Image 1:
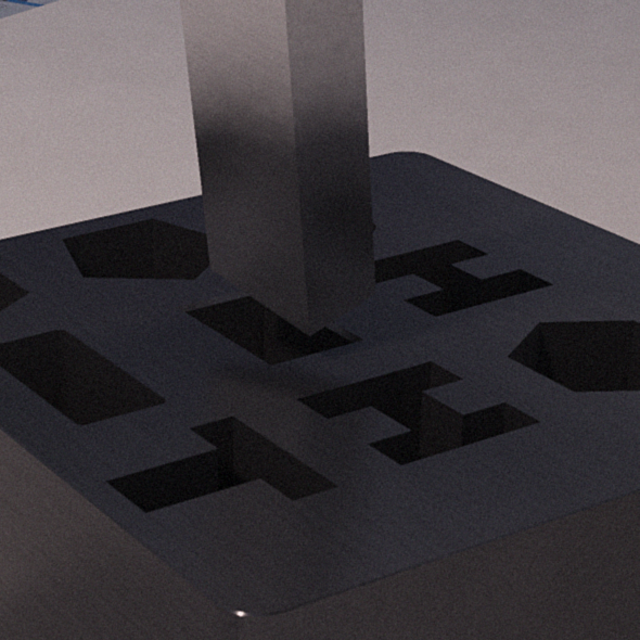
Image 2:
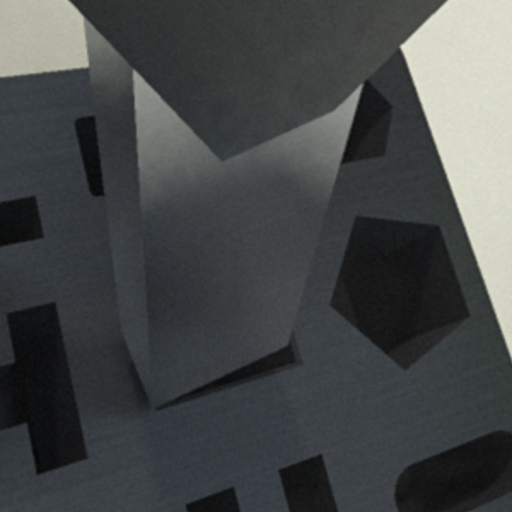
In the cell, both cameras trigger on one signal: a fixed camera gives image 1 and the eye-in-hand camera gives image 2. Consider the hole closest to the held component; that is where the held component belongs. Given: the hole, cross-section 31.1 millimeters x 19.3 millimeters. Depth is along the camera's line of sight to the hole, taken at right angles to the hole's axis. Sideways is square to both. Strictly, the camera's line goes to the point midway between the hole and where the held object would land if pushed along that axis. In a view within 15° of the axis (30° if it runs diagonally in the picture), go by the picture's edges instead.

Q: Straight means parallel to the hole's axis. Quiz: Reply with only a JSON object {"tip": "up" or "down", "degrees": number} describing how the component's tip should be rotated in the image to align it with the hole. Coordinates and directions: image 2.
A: {"tip": "up", "degrees": 16}
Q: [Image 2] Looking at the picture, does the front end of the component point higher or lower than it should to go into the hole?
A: lower
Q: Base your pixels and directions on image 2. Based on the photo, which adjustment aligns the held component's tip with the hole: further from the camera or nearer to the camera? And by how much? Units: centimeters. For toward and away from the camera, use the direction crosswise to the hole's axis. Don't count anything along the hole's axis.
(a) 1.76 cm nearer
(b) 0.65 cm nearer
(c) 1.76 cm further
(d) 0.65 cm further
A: d
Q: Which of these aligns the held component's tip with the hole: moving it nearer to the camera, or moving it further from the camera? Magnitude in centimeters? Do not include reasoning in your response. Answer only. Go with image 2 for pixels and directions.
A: 0.65 cm further
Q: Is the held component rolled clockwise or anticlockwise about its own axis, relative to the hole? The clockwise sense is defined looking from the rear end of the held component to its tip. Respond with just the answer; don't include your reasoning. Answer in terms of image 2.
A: anticlockwise
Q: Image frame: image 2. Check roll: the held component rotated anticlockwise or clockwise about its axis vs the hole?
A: anticlockwise
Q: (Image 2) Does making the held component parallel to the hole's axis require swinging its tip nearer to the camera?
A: yes
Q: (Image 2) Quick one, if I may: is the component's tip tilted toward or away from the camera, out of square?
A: Away
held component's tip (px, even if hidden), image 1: [292, 286]
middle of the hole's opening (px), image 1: [268, 323]
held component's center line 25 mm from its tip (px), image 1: [283, 179]
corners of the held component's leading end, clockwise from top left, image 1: [219, 273], [275, 240], [366, 299], [310, 335]
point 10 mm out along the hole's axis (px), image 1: [269, 275]
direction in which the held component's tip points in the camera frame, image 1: [0.12, 0.73, 0.67]
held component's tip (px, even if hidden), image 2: [205, 340]
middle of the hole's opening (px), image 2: [219, 336]
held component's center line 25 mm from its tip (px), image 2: [209, 291]
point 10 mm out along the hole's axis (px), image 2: [234, 327]
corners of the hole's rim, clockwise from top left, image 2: [137, 309], [273, 275], [297, 361], [159, 404]
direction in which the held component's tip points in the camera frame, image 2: [-0.16, 0.58, 0.80]
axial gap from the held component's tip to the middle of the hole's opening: 0.97 cm
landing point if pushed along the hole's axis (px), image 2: [191, 348]
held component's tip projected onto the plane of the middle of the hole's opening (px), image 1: [291, 333]
